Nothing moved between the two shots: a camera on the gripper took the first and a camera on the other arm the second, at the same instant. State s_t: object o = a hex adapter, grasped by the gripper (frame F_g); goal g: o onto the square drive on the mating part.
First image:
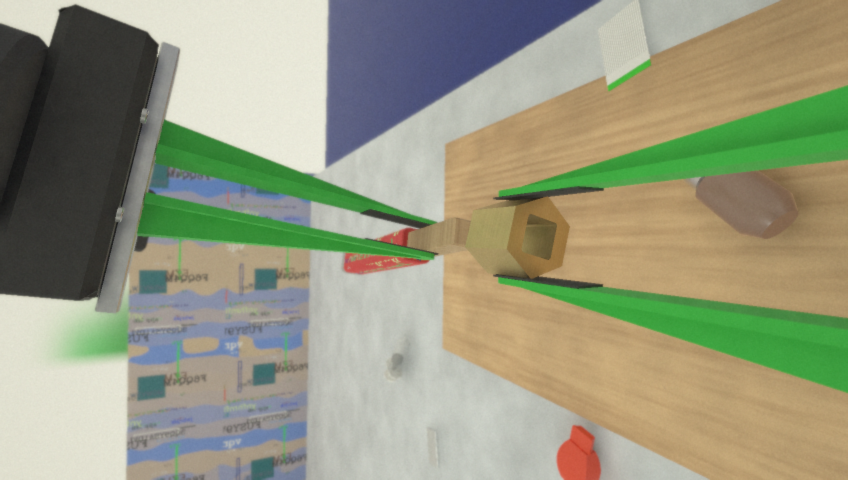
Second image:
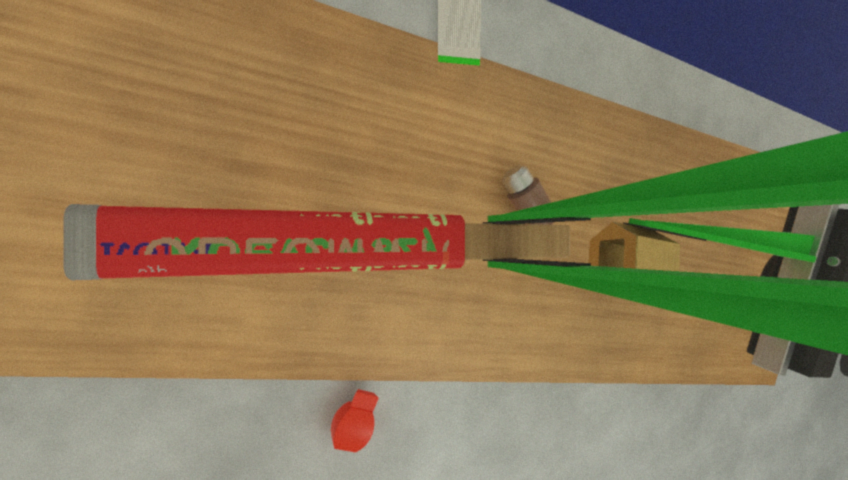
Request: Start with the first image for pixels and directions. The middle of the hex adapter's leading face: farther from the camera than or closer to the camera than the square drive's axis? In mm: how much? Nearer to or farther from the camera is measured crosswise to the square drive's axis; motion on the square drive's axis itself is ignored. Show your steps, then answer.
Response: The first image: leading end at (494, 236), square drive at (465, 232)
The second image: leading end at (610, 254), square drive at (560, 241)
Let g be the gap along the axis, d the offset away from the first image's camera, and s the offset downward in the first image
s ≈ 4.5 mm
In the first image it looks 10.6 mm out along the axis: 0.57 g + 0.82 d - 0.02 s = 10.6
In the second image it looks 20.2 mm out along the axis: 0.76 g - 0.6 d - 0.24 s = 20.2
Solving: g = 24.7 mm, d = -4.1 mm
So: Closer, 4.1 mm
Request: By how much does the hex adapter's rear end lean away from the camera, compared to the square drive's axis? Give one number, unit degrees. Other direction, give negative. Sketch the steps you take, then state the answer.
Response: Leading end at (494, 236)
20 mm back along its center line: (529, 237)
If it were straight, that would be at (530, 229)
The difference has a component of 1.9 px closer to the camera
At about 2.17 px/mm, that's 1.9 / 2.17 = 0.9 mm
Its rear end leans asin(0.9 / 20) = 3° that way, so its leading end points farther from the camera
So: -3
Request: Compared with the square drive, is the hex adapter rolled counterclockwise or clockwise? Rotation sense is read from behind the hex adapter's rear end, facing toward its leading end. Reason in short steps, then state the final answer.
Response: Across its leading end, its midline runs from (487, 270) to (502, 203)
Matched to the square drive, that would run from (489, 271) to (500, 203)
So it's rolled about 4° clockwise
So: Clockwise
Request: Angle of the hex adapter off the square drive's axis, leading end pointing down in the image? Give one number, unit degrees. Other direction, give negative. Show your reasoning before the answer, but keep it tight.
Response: Leading end at (494, 236)
20 mm back along its center line: (529, 237)
If it were straight, that would be at (530, 229)
The difference has a component of 7.7 px down in the image
At about 2.88 px/mm, that's 7.7 / 2.88 = 2.7 mm
Its rear end leans asin(2.7 / 20) = 8° that way, so its leading end points up in the image
So: -8
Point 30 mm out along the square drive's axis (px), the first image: (508, 221)
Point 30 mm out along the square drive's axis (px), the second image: (615, 241)
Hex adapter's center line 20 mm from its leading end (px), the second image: (644, 260)
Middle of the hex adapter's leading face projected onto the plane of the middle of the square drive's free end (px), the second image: (563, 255)
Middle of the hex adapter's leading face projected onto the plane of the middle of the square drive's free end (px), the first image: (460, 244)
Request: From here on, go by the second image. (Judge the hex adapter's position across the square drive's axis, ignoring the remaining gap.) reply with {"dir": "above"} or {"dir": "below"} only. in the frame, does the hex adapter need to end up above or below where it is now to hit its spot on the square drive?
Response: {"dir": "above"}
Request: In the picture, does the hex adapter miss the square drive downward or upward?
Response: It misses downward in the picture.
